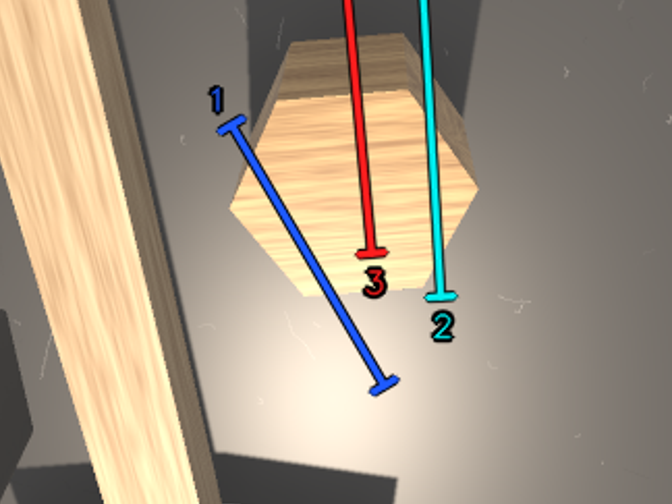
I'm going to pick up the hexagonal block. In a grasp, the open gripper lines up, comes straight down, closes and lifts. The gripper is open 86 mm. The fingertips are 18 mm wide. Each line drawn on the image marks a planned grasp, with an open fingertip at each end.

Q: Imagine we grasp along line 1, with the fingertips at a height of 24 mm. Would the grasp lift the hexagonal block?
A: No
